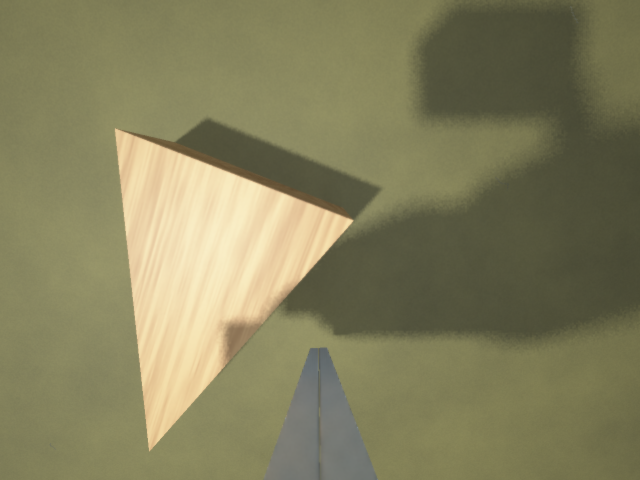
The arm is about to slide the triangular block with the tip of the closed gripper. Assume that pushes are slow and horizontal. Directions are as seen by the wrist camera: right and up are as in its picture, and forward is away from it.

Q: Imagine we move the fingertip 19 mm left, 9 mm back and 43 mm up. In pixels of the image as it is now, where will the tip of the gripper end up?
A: [264, 250]

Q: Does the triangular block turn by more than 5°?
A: Yes.

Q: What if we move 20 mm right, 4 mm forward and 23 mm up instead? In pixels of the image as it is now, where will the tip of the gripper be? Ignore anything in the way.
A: [370, 298]
